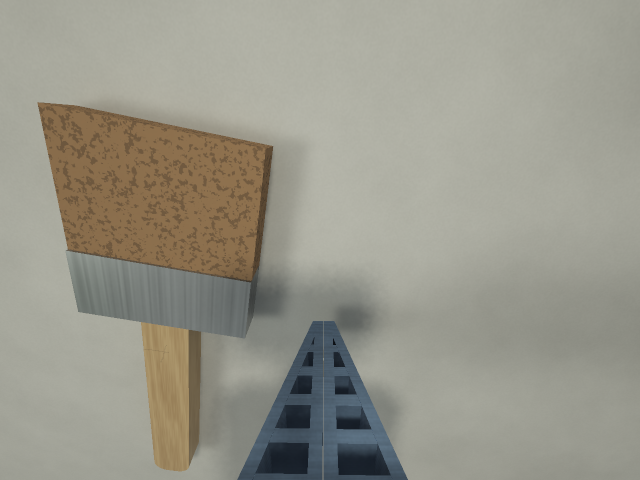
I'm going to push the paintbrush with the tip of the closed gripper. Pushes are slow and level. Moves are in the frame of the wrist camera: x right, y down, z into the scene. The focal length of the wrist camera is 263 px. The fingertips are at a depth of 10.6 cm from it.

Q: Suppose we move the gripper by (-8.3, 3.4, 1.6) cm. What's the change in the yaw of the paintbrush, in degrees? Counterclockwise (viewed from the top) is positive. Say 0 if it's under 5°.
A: -18
